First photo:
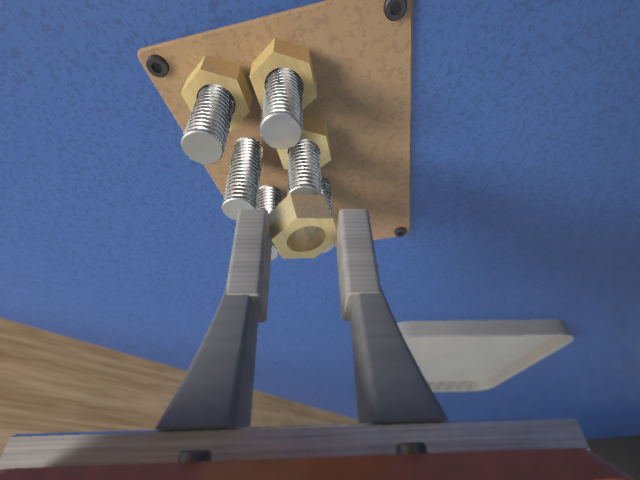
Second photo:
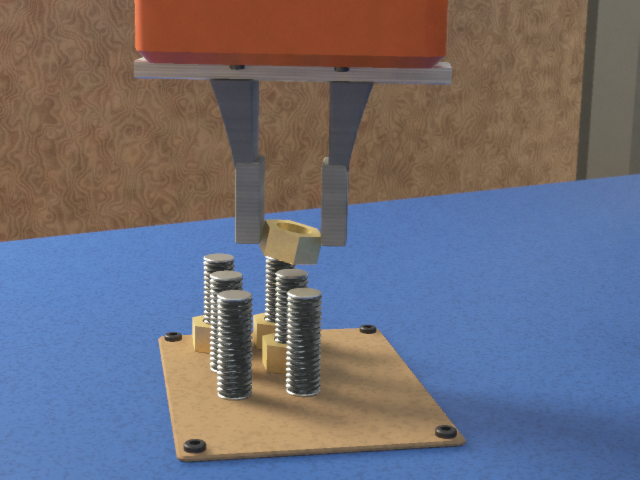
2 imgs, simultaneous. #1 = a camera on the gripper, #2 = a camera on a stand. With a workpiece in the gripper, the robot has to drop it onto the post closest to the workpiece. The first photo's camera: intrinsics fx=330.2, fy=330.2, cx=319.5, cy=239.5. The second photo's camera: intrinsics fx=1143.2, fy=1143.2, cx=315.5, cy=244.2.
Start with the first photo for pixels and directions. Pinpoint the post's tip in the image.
(304, 199)
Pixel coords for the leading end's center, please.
(299, 215)
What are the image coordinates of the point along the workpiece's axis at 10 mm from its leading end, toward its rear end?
(306, 239)
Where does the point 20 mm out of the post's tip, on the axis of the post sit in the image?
(304, 246)
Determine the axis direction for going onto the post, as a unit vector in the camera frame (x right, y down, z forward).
[-0.03, -0.79, 0.62]
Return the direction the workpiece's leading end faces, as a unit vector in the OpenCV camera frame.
[-0.24, -0.77, 0.59]
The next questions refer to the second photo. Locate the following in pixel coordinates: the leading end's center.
(287, 255)
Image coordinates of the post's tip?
(291, 272)
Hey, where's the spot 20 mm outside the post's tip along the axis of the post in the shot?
(292, 217)
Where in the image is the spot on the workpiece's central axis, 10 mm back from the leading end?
(293, 228)
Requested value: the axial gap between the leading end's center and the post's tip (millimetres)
6.4 mm
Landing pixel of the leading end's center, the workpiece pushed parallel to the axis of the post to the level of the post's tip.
(287, 273)
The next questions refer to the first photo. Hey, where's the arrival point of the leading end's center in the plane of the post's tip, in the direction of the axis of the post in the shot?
(299, 201)
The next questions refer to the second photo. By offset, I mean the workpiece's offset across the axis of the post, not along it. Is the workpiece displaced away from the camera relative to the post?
No
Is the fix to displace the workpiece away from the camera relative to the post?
Yes
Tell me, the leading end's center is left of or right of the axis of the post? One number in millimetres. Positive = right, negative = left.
-1.6
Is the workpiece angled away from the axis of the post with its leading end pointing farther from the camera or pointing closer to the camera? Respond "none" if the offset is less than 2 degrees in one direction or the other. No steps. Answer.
none
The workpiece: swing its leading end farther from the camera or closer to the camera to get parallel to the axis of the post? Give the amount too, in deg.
Closer, 1 degree
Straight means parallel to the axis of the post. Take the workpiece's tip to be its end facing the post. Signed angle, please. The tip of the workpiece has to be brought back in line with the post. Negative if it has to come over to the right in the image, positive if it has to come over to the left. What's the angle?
-12°
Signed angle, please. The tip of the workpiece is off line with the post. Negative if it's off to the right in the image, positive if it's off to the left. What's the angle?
12°
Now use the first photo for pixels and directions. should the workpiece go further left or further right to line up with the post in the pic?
further right
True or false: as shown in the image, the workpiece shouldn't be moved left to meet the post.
True
